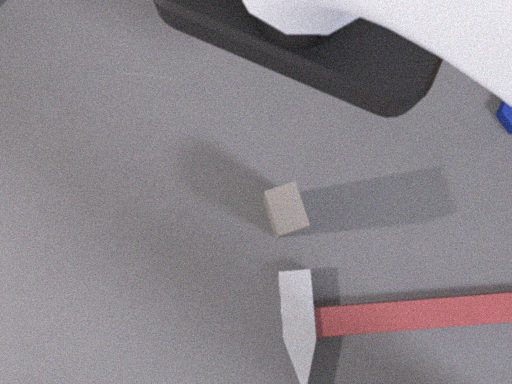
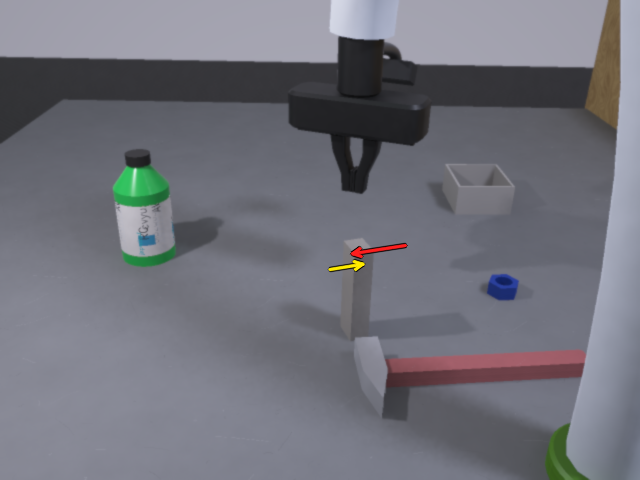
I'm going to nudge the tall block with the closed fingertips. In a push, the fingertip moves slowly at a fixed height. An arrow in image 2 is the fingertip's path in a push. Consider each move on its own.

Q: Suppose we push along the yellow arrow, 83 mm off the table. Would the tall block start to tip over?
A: Yes.

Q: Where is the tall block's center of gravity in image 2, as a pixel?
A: (356, 290)

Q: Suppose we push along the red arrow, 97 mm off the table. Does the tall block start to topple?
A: Yes.
